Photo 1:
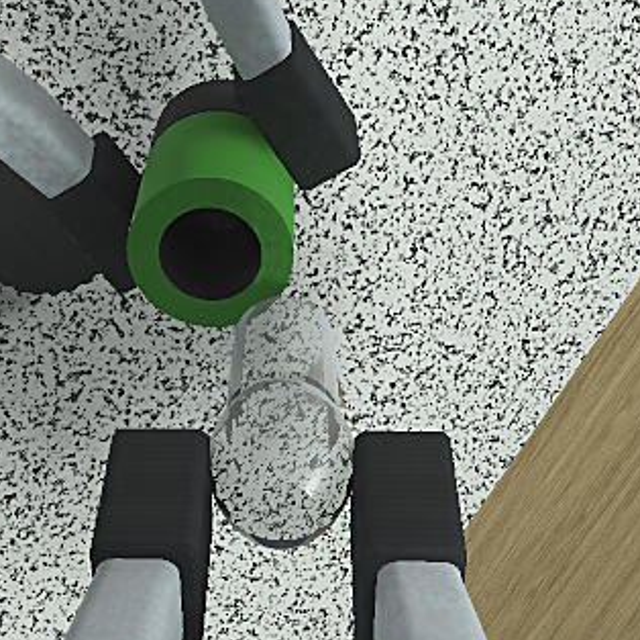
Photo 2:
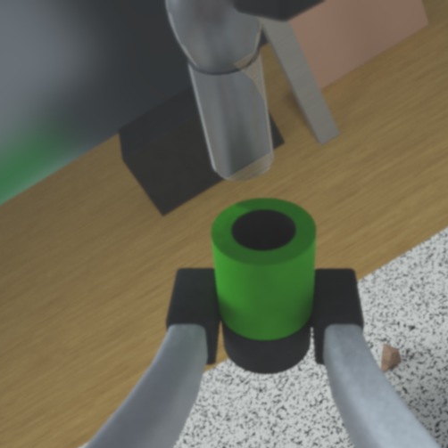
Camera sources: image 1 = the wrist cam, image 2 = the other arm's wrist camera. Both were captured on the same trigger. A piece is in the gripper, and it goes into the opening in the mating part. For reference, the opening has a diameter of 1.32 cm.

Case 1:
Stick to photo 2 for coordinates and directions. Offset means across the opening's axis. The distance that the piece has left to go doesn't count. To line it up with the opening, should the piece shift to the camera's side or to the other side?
the camera's side
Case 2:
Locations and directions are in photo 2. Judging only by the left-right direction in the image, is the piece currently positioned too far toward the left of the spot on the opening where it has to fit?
Yes
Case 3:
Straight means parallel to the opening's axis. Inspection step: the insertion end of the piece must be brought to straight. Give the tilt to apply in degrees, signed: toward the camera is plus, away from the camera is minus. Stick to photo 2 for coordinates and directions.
7°
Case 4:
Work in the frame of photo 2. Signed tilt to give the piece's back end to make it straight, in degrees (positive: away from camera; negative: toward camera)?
+7°
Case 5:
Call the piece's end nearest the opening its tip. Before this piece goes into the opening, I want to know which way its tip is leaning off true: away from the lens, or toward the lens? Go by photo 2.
Away from the lens
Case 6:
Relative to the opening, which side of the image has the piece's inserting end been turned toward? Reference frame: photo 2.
Right
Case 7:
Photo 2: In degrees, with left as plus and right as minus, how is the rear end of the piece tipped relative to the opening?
+5°
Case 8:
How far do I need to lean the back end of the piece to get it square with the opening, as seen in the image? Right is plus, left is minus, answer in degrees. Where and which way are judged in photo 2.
5°
